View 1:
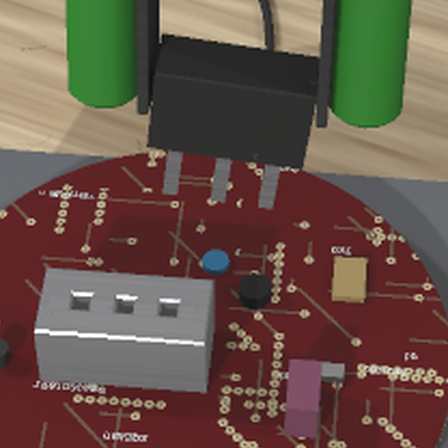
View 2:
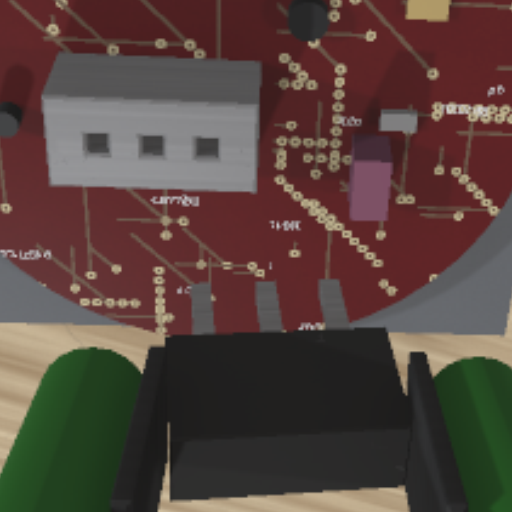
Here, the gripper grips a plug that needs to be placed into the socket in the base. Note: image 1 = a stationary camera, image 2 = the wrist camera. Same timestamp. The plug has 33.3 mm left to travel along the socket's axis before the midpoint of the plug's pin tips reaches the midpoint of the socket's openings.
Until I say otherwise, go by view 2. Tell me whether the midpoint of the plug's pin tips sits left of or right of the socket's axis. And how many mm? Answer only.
17 mm right
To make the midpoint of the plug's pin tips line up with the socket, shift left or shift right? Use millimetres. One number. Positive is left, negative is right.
17
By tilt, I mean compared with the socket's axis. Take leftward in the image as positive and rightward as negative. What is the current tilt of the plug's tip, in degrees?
6°
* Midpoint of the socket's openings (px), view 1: [124, 304]
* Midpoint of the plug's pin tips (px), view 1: [218, 195]
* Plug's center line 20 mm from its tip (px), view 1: [231, 114]
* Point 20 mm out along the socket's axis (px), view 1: [119, 234]
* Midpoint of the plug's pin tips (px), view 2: [265, 288]
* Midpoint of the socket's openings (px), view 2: [152, 146]
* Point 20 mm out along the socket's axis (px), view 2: [137, 219]
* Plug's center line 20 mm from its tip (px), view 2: [281, 393]
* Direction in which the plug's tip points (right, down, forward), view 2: [-0.16, -0.57, 0.81]
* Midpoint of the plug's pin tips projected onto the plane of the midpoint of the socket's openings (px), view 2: [269, 158]
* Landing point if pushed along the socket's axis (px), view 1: [218, 316]
